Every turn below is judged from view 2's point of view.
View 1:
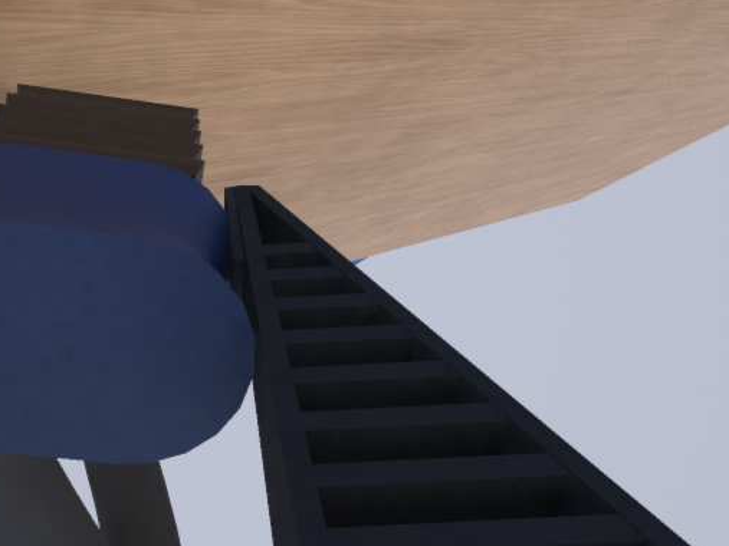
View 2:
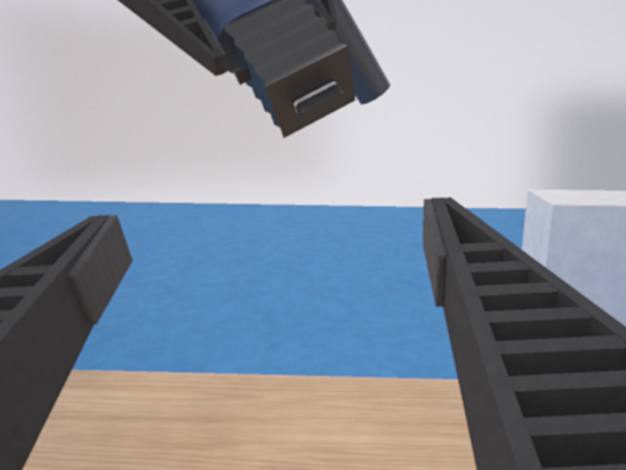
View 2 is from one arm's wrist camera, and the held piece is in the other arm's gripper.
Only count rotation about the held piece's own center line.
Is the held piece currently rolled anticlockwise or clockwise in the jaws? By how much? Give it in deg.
11° anticlockwise
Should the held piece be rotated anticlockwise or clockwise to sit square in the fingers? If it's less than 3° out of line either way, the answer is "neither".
clockwise
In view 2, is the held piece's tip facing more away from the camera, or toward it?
toward
